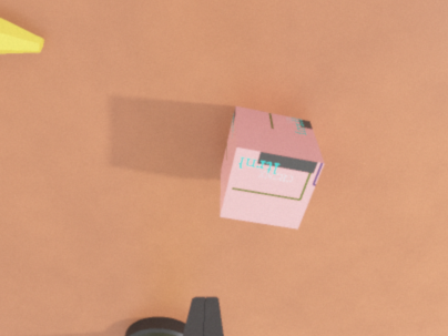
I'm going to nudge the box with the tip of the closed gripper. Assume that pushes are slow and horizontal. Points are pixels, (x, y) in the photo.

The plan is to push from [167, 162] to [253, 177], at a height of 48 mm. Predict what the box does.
It slides along with almost no turn.
